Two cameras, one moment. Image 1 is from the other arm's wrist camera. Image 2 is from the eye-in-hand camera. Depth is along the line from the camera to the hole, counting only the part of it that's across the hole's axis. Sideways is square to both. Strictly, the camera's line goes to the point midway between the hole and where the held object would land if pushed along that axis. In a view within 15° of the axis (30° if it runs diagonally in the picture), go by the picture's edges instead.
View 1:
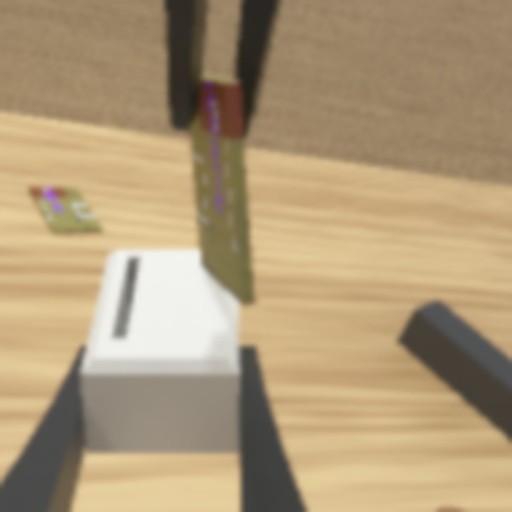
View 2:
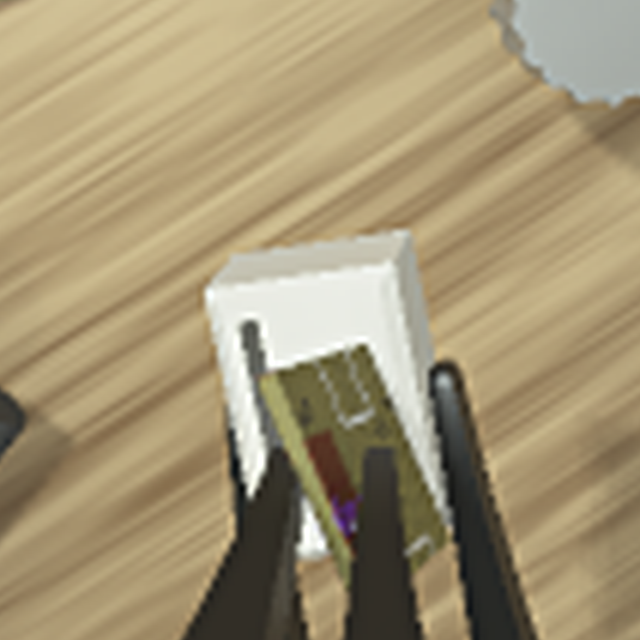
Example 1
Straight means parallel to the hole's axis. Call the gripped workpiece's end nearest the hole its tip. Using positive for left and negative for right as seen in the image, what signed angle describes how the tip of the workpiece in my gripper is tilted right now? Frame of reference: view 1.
-3°
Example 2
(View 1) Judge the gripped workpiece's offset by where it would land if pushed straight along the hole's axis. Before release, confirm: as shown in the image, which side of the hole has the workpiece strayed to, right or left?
Right
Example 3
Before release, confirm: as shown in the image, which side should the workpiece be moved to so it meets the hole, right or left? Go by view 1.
Left
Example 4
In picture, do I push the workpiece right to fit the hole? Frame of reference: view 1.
No
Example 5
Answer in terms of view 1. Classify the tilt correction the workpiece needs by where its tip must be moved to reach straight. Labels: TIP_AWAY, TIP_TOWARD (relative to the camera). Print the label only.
TIP_AWAY
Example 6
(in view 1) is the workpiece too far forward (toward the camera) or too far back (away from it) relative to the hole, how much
too far forward, 4.5 mm
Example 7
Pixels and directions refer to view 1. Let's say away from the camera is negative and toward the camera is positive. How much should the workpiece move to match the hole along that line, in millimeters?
-4.5 mm
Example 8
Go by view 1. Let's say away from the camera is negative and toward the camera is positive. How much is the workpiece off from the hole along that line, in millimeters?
+4.5 mm
